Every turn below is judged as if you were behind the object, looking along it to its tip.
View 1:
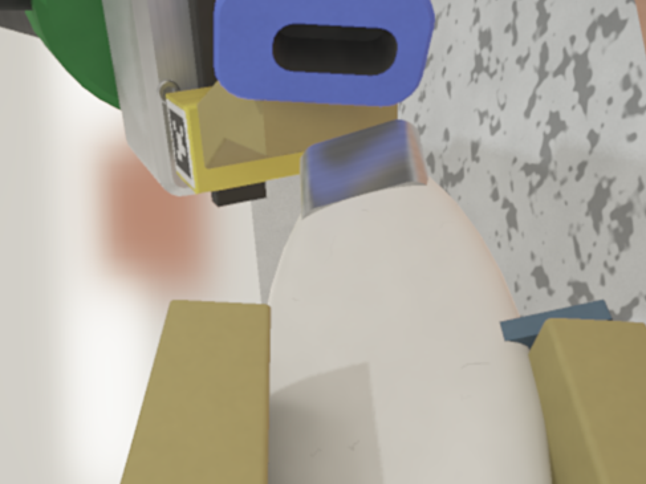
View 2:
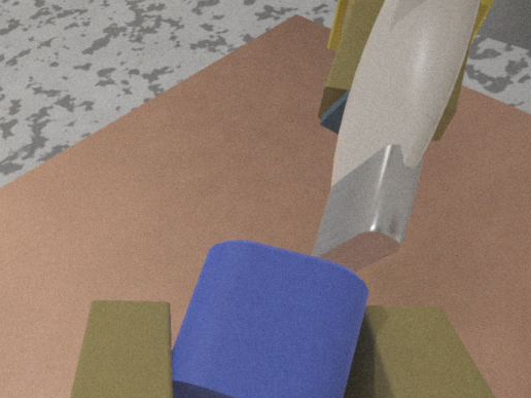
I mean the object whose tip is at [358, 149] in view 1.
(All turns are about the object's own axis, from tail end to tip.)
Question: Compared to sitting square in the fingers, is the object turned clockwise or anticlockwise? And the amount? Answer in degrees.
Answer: Anticlockwise, 23.7°

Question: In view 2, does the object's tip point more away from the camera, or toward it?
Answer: Toward
